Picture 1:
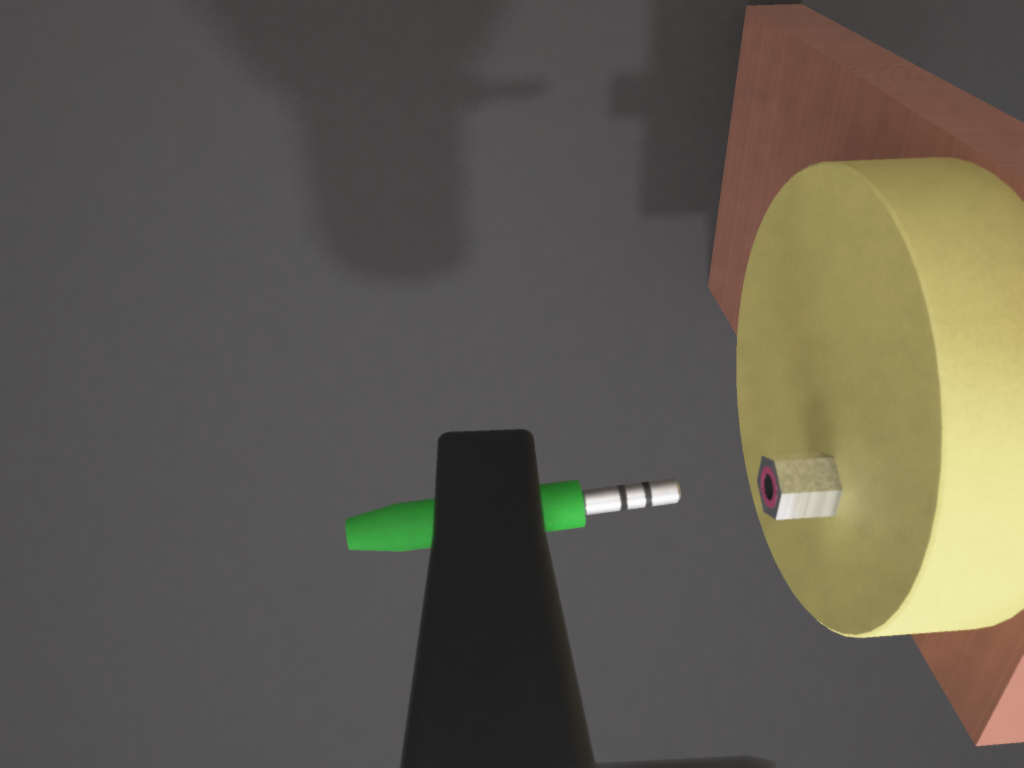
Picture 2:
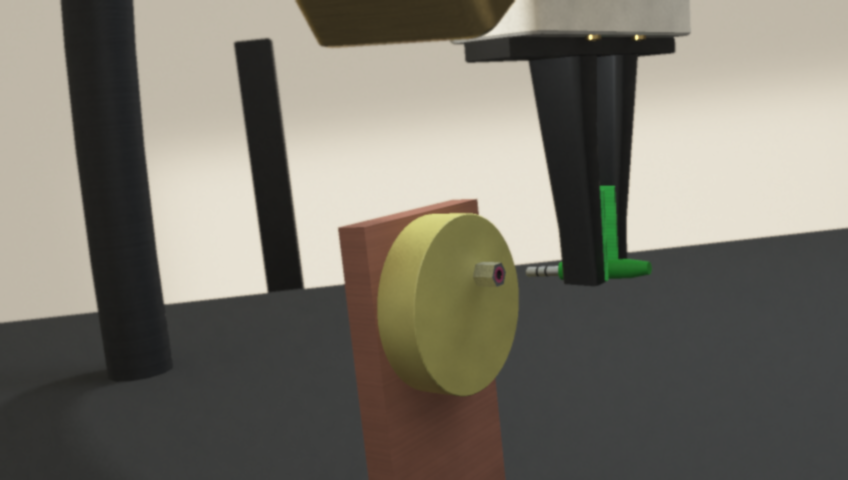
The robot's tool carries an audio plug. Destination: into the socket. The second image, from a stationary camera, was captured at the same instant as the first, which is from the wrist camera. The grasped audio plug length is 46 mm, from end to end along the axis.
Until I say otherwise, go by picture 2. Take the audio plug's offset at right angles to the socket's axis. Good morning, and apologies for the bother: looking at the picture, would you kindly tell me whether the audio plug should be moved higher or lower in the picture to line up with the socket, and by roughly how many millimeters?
Lower, by 1 mm
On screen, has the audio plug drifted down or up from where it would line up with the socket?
Up
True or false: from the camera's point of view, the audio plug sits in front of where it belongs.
True
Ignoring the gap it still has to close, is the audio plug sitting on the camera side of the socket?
Yes
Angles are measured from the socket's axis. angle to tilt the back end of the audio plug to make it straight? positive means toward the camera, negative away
+2°
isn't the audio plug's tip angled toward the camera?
yes
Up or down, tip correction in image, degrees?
Up 3°
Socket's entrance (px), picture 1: [768, 487]
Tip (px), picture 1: [678, 490]
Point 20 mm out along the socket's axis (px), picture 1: [632, 495]
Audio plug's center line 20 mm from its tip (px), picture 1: [538, 508]
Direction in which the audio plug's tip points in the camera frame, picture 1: [0.99, -0.12, 0.07]
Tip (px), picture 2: [527, 272]
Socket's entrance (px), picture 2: [499, 274]
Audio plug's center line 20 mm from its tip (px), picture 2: [577, 270]
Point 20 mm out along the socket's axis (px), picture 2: [545, 276]
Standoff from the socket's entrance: 14 mm
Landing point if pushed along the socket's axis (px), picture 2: [495, 271]
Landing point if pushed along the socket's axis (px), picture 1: [775, 483]
